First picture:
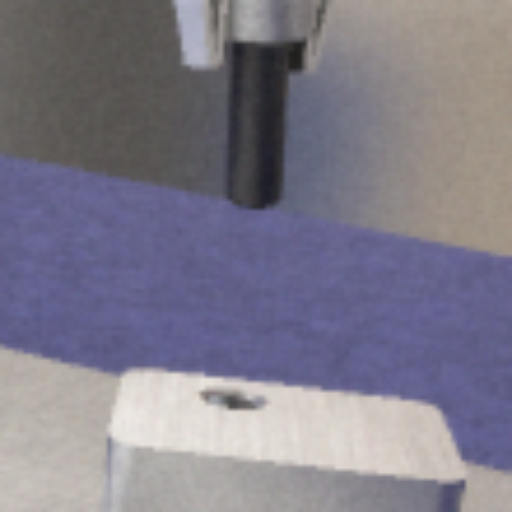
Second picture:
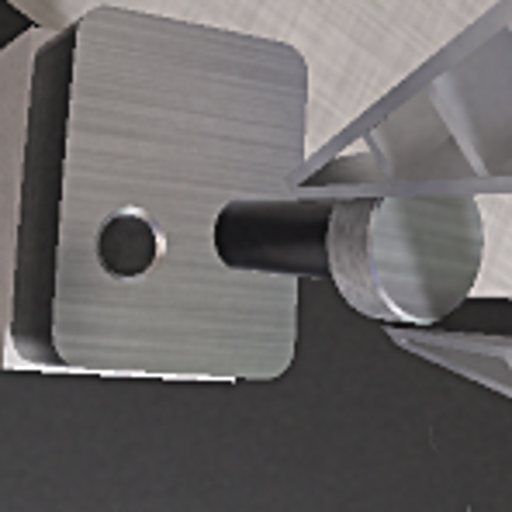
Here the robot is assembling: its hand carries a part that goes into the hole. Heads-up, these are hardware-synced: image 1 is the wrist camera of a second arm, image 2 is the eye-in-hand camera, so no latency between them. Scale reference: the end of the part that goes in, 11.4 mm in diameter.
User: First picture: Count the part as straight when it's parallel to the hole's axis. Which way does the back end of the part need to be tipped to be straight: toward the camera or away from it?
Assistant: The back end needs to be tipped away from the camera.
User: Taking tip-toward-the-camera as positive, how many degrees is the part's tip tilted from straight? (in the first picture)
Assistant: -8 degrees
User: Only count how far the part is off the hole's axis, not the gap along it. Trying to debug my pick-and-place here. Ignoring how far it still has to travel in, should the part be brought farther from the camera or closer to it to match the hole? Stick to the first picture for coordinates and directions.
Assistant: Farther
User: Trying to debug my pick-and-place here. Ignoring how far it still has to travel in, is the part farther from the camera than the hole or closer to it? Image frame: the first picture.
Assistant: Closer
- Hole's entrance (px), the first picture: [233, 398]
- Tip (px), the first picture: [253, 201]
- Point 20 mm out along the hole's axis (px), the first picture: [245, 305]
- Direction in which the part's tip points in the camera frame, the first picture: [-0.05, 0.92, 0.40]
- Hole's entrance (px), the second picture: [130, 244]
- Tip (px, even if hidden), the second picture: [240, 234]
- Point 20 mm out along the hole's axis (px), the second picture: [175, 237]
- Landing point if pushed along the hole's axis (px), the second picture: [136, 251]
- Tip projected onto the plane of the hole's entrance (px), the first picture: [228, 399]
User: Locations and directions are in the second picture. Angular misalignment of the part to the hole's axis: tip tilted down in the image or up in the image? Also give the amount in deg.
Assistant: Up, 7°
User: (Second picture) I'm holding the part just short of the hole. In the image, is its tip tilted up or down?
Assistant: Up
